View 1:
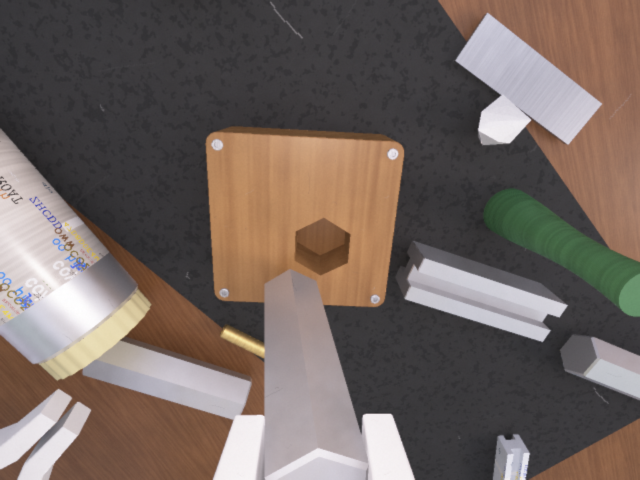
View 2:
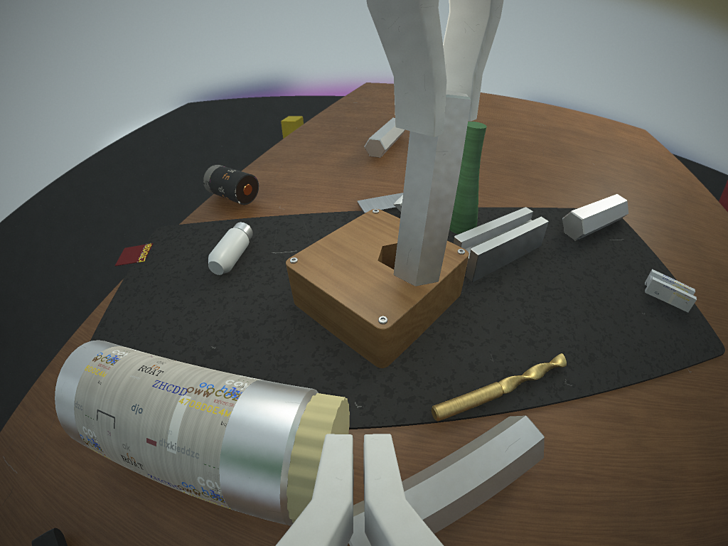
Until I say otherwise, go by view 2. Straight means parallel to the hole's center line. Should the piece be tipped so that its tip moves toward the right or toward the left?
Its tip should move toward the right.

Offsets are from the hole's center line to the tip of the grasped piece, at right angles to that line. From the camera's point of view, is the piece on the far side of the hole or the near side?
The near side

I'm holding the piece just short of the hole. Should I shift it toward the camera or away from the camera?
I should shift it away from the camera.

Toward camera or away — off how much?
25.1 mm toward the camera.

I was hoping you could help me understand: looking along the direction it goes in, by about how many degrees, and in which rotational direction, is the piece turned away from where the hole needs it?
3° counterclockwise

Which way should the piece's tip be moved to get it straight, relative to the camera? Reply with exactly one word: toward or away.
away

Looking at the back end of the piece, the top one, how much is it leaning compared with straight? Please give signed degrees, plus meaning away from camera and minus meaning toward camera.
+7°

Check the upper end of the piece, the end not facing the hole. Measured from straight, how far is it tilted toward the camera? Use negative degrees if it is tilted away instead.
-7°

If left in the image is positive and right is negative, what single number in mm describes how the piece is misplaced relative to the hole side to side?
-10.2 mm

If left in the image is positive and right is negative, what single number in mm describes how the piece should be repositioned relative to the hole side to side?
+10.2 mm
